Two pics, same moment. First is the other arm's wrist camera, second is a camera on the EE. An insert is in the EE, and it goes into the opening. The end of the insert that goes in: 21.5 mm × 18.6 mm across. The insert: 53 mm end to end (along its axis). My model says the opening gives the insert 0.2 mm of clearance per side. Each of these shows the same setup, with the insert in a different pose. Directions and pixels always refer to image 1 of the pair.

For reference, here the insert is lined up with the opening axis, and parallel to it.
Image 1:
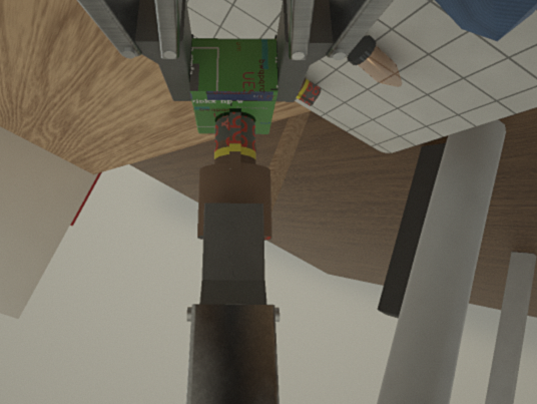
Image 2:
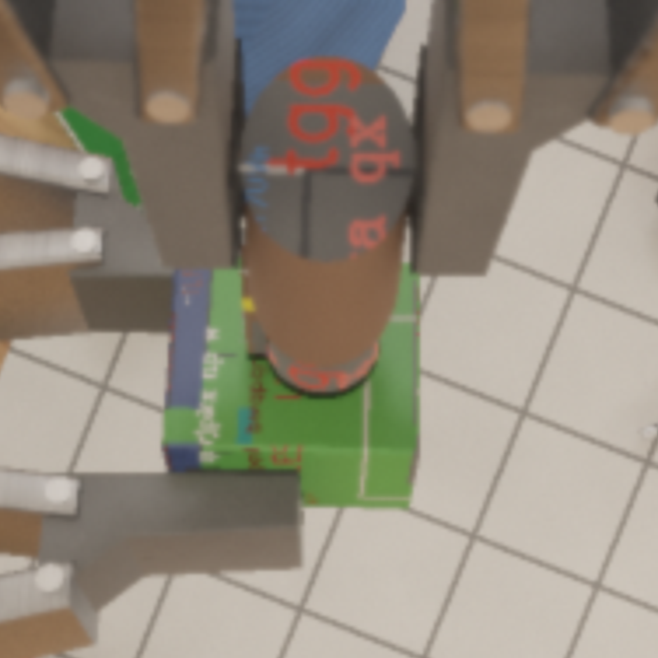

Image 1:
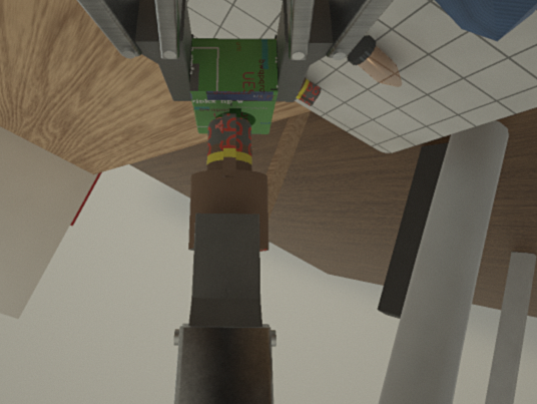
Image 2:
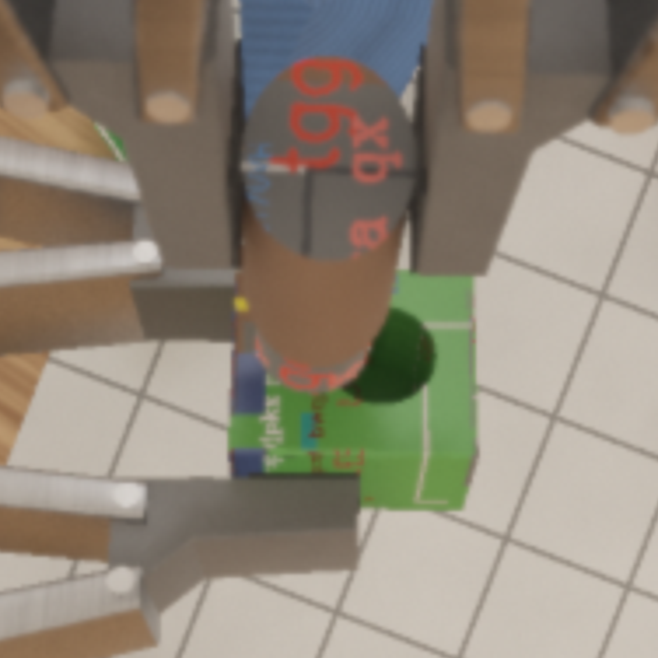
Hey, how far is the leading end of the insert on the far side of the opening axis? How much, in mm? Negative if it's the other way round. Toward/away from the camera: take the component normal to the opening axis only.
-11.7
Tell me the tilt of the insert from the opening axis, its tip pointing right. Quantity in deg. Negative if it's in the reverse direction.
0

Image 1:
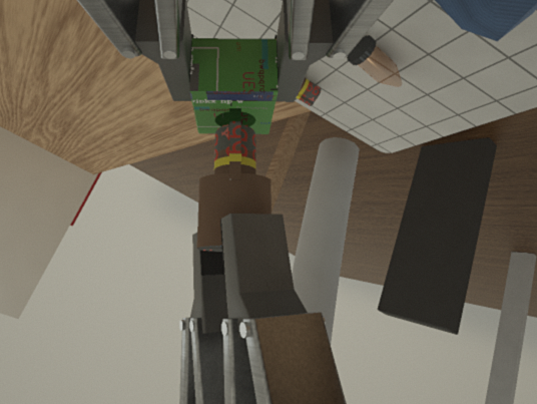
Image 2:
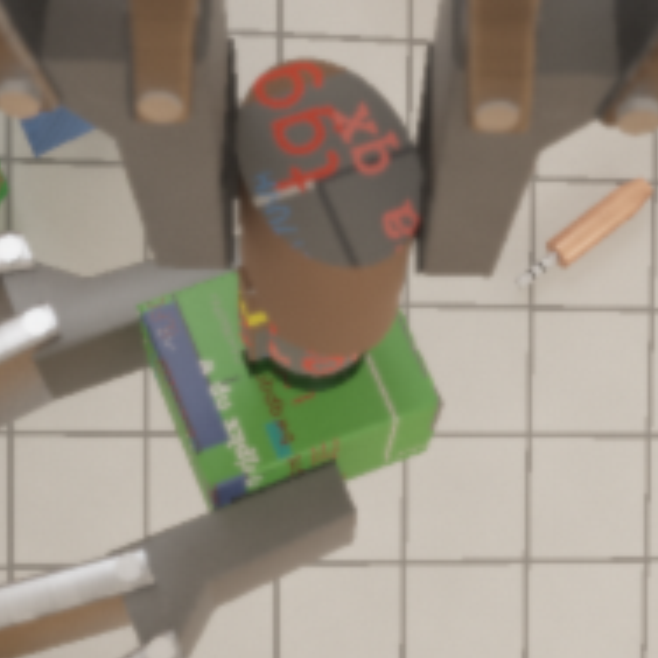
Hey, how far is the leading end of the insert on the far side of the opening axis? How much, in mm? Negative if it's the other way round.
0.0
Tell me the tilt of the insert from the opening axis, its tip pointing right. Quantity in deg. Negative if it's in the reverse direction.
0
